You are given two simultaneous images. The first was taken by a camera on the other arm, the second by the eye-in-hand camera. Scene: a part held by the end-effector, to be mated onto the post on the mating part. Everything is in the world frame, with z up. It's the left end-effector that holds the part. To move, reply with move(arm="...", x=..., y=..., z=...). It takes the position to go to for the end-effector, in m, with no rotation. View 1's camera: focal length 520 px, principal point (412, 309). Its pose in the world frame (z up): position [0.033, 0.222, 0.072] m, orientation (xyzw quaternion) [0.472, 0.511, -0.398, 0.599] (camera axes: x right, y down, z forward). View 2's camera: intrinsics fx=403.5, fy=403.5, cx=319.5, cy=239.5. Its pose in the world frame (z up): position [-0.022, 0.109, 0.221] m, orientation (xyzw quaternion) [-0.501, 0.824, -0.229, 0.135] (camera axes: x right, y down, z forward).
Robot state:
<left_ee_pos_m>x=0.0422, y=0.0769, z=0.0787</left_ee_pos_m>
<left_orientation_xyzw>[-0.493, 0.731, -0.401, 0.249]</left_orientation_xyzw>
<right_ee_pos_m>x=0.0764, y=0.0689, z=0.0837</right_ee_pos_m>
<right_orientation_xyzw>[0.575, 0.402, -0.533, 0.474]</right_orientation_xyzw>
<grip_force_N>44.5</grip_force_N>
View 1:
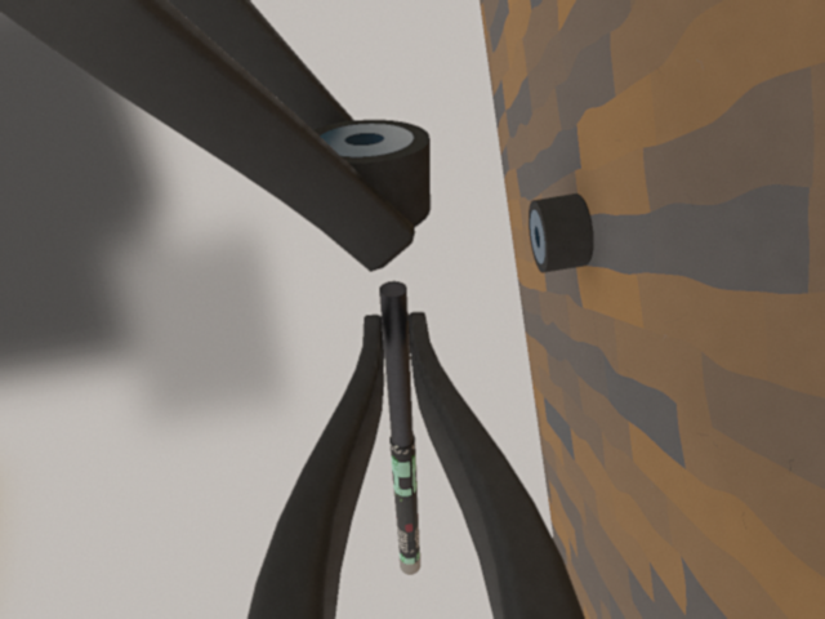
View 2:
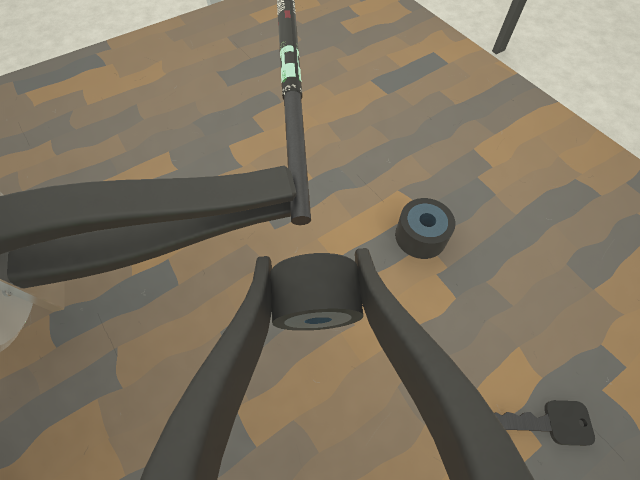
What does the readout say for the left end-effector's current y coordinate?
0.0769
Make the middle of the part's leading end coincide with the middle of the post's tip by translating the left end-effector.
move(arm="left", x=0.0651, y=0.0711, z=0.0767)
